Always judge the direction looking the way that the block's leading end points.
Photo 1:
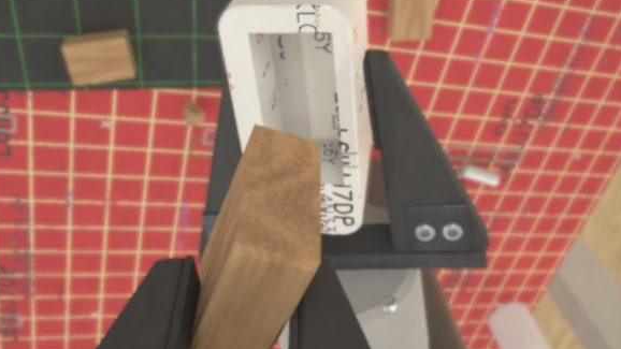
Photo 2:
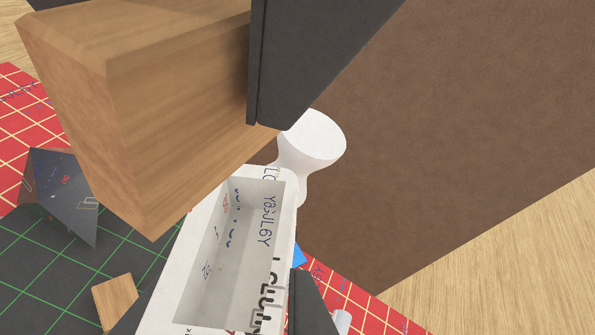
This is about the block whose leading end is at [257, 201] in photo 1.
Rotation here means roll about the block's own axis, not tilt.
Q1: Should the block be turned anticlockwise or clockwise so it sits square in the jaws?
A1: Anticlockwise
